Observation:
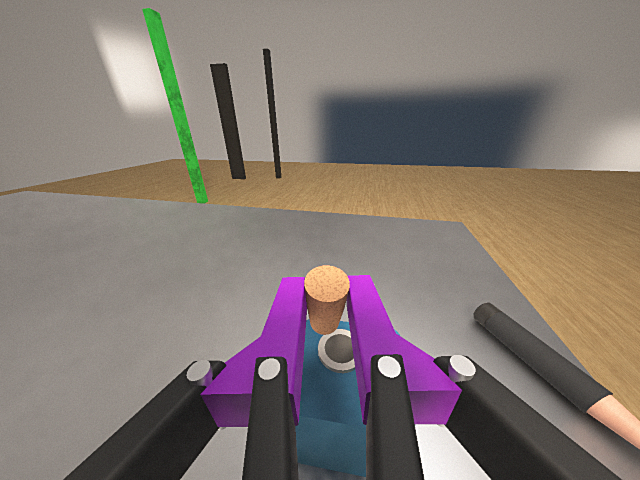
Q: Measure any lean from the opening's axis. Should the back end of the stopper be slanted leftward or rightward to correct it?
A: It should be slanted leftward.
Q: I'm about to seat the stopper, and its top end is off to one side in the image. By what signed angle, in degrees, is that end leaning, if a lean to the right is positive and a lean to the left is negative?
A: 3°
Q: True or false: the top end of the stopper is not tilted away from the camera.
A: True
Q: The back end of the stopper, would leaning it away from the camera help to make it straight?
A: Yes
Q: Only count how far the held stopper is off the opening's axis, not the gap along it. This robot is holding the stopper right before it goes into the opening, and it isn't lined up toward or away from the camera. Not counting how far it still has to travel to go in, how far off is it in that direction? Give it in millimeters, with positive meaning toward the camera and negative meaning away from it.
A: +2.9 mm
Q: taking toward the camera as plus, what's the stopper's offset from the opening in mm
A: +2.9 mm
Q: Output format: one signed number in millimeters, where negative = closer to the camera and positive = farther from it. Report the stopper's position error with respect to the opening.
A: -2.9
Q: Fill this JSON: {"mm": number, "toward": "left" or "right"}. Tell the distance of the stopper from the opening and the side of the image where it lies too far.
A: {"mm": 7.4, "toward": "left"}
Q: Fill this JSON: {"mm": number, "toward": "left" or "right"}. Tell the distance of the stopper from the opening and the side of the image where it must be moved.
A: {"mm": 7.4, "toward": "right"}
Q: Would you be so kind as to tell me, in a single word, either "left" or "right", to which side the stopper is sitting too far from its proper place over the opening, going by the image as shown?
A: left
